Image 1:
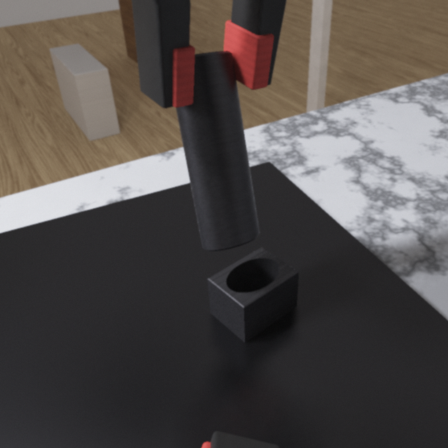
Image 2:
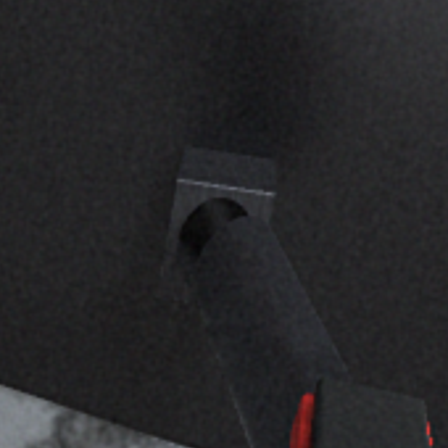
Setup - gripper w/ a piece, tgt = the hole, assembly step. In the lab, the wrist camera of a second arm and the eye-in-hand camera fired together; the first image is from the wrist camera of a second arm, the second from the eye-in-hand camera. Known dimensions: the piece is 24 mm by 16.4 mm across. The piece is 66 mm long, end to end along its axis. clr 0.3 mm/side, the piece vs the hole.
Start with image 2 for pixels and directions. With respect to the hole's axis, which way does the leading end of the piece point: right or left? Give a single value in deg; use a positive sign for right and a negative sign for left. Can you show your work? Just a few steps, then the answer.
Leading end at [233, 262]
30 mm back along its center line: [283, 373]
If it were straight, that would be at [226, 354]
The difference has a component of 59.0 px right
At about 5.94 px/mm, that's 59.0 / 5.94 = 9.9 mm
Its tail end leans asin(9.9 / 30) = 19° that way, so its leading end points left
So: -19
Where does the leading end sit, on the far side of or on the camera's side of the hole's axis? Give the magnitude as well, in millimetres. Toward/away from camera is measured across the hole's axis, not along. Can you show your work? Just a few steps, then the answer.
Image 2: leading end at [233, 262], hole at [215, 246]
Image 1: leading end at [231, 241], hole at [253, 274]
Let g be the gap along the axis, d the offset away from image 2's camera, and s the offset to the right in image 2
s ≈ 4.2 mm
In image 2 it looks 2.8 mm out along the axis: 0.48 g + 0.88 d - 0.02 s = 2.8
In image 1 it looks 12.5 mm out along the axis: 0.75 g + 0.48 d + 0.46 s = 12.5
Solving: g = 18.4 mm, d = -6.8 mm
So: 6.8 mm to the camera's side
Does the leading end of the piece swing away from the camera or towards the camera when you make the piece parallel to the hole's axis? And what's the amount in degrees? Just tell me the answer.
10° away
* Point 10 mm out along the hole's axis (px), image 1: [252, 255]
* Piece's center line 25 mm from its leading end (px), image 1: [220, 176]
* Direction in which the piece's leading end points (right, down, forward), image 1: [0.16, 0.94, 0.30]
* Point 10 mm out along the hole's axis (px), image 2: [212, 269]
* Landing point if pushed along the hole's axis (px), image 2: [236, 220]
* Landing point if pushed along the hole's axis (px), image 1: [233, 278]
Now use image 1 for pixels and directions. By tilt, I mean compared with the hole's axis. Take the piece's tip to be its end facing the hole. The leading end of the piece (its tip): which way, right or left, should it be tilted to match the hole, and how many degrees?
Left, 7°
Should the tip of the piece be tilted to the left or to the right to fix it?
The tip should be tilted to the left.
